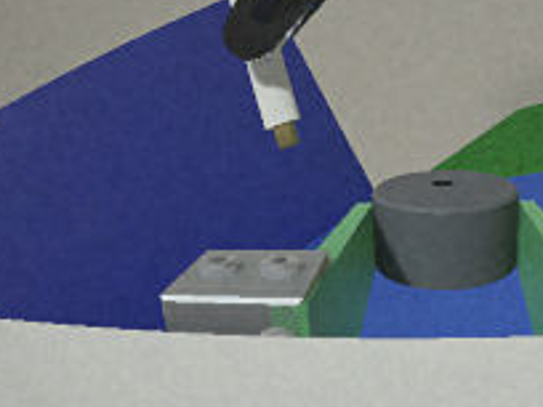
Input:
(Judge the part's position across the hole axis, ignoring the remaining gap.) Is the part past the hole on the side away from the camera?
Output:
No

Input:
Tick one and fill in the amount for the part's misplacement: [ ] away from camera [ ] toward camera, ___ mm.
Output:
Toward camera, 4.5 mm

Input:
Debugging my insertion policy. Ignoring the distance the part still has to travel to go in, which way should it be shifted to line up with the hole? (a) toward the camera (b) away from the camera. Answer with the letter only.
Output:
b

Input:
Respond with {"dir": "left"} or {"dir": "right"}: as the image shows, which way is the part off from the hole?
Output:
{"dir": "left"}

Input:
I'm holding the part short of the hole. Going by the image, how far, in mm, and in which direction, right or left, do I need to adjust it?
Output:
30.4 mm, right

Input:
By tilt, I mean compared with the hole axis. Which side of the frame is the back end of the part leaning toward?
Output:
Left

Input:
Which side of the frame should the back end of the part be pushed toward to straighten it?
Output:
Right

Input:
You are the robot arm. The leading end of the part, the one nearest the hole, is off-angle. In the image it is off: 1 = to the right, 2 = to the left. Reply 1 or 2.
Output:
1
